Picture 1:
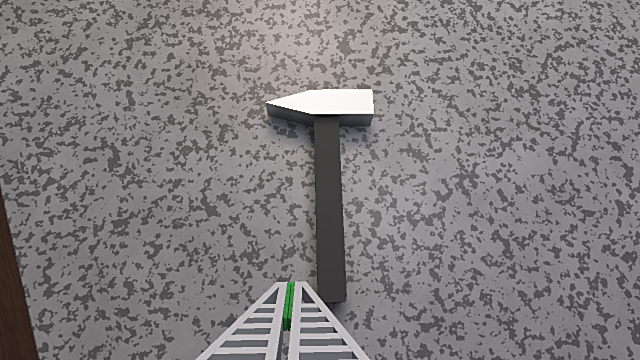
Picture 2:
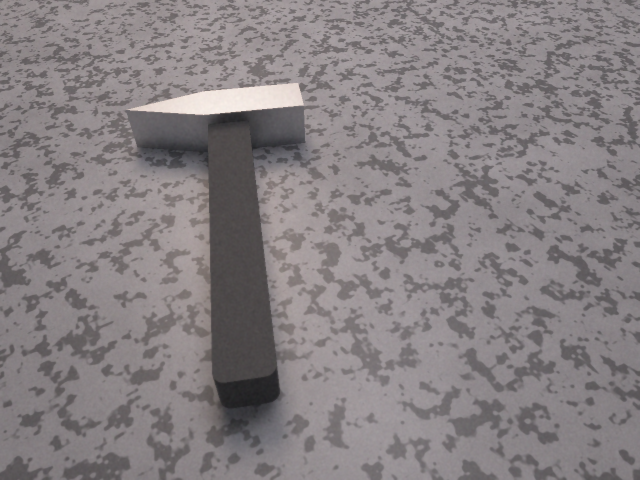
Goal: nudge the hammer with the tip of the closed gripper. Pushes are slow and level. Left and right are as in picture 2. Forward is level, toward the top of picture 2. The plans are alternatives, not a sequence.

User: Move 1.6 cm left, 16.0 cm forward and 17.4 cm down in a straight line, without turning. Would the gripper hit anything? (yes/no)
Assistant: yes

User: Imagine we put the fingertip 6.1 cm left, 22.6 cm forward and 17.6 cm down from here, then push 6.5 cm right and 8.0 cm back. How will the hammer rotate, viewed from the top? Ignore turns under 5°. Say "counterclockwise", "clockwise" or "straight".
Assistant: counterclockwise

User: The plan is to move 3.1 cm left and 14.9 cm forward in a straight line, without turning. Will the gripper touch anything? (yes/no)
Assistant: no

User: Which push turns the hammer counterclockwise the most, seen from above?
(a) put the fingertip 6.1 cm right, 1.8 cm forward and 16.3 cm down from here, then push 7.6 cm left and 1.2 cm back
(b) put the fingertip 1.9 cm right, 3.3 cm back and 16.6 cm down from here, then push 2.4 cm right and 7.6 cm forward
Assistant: (b)

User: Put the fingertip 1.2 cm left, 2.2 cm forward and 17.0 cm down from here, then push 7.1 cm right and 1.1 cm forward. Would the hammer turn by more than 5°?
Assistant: Yes

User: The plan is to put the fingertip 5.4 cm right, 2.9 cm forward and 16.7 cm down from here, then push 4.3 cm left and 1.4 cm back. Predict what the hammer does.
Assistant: It slides, and turns clockwise by about 10° (seen from above).

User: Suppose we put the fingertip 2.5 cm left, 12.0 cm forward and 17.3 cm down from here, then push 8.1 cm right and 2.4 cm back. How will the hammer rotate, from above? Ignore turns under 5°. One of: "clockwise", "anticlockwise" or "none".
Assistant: anticlockwise
